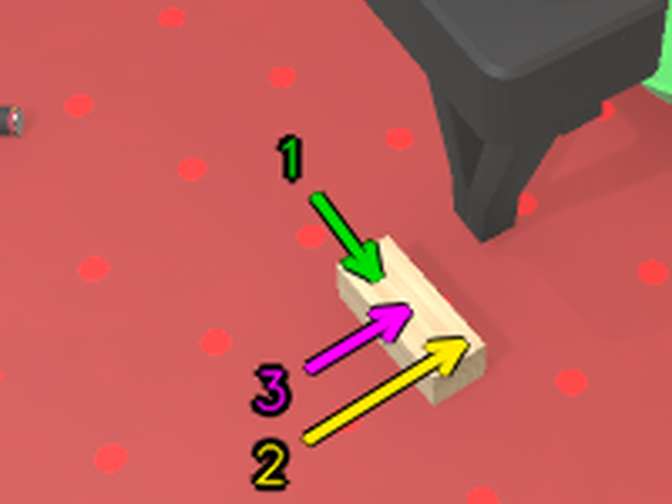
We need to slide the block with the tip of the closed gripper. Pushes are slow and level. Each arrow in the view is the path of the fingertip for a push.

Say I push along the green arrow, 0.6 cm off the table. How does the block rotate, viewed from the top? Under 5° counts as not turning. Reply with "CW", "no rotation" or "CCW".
no rotation
